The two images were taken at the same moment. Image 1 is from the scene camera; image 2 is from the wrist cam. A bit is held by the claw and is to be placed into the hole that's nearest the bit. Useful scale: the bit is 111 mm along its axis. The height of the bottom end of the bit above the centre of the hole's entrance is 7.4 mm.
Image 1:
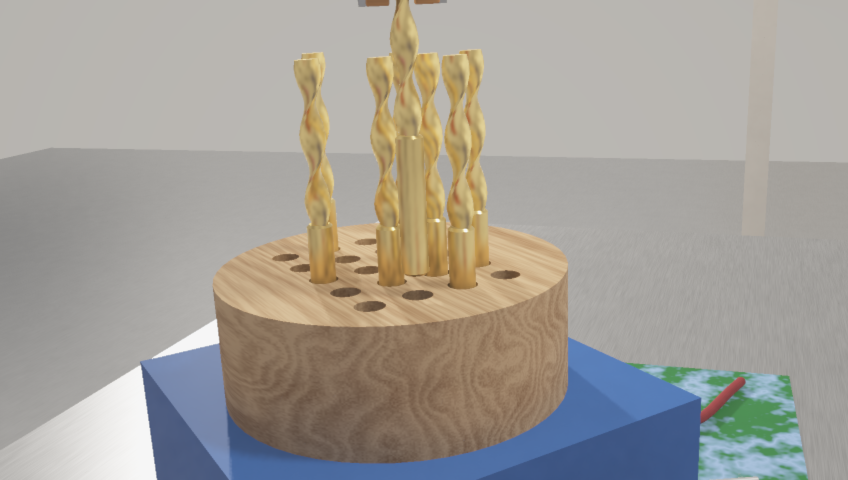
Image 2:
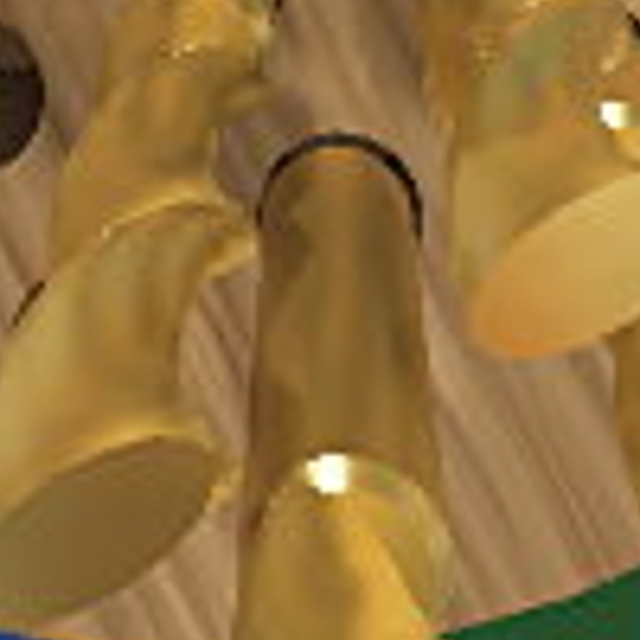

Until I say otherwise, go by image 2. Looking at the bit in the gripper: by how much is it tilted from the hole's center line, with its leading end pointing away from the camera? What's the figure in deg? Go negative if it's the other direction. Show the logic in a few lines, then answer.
Leading end at (337, 218)
50 mm back along its center line: (345, 579)
If it were straight, that would be at (345, 599)
The difference has a component of 19.6 px closer to the camera
At about 23.07 px/mm, that's 19.6 / 23.07 = 0.8 mm
Its tail end leans asin(0.8 / 50) = 1° that way, so its leading end points farther from the camera
=> 1
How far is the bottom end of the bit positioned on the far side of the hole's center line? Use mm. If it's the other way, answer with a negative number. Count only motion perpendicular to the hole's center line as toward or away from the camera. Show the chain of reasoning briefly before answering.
Image 2: leading end at (337, 218), hole at (339, 216)
Image 1: leading end at (415, 273), hole at (417, 295)
Let g be the gap along the axis, d the offset away from image 2's camera, and s the offset to the right in image 2
s ≈ -0.2 mm
In image 2 it looks 0.1 mm out along the axis: 0.31 g + 0.95 d = 0.1
In image 1 it looks 7.7 mm out along the axis: 0.95 g - 0.32 d + 0.02 s = 7.7
Solving: g = 7.3 mm, d = -2.3 mm
=> -2.3
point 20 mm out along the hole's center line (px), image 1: (415, 241)
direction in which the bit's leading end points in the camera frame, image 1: [0.05, 0.97, 0.24]
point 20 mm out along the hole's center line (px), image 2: (342, 328)
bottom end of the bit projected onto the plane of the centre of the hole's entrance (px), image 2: (336, 182)
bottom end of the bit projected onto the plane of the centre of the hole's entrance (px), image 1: (416, 293)
